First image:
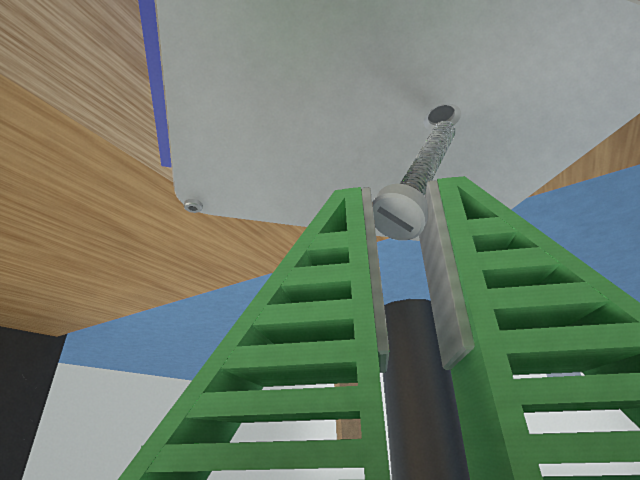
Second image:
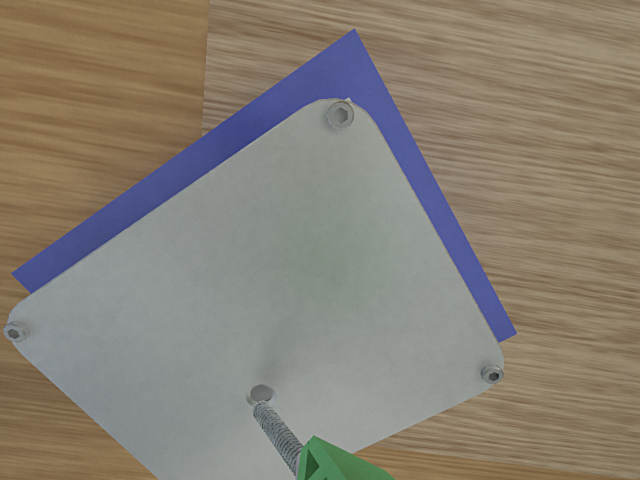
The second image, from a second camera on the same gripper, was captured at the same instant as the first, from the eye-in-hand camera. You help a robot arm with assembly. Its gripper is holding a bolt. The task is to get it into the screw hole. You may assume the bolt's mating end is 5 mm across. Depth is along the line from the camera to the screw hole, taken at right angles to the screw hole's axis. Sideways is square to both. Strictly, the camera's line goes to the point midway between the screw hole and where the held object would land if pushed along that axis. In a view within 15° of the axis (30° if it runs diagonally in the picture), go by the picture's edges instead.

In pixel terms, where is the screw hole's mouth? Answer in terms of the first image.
(442, 118)

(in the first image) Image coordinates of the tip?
(444, 130)

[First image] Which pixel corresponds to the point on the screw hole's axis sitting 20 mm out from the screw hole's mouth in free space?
(460, 186)

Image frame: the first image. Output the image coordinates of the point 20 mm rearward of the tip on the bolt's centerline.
(421, 172)

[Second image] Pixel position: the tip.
(260, 409)

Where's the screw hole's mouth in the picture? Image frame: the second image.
(260, 396)

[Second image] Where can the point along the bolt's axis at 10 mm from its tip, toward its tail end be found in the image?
(276, 430)

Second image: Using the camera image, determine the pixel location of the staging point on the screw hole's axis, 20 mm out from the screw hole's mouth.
(247, 463)

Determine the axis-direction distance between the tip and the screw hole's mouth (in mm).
4.5

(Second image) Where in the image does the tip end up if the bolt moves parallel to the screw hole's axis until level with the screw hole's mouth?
(263, 396)

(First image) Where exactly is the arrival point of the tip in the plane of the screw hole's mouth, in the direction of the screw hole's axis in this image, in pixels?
(441, 116)

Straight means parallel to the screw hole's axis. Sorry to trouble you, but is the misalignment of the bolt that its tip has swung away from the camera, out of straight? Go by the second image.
Yes

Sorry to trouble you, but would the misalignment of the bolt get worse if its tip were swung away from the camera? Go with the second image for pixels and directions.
Yes

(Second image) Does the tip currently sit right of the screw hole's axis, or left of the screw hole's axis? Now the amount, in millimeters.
0.6 mm right

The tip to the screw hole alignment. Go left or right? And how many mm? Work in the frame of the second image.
0.6 mm left

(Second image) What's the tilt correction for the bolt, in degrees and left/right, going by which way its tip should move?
28° right

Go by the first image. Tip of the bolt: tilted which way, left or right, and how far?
17° to the right

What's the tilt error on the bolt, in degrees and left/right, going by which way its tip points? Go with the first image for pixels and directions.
17° right

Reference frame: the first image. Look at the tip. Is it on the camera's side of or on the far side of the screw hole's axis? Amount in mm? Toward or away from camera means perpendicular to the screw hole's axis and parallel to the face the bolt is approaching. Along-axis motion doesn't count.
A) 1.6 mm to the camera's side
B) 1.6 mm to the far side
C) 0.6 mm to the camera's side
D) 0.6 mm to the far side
C

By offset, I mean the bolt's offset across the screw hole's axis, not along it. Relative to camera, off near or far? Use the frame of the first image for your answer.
Near
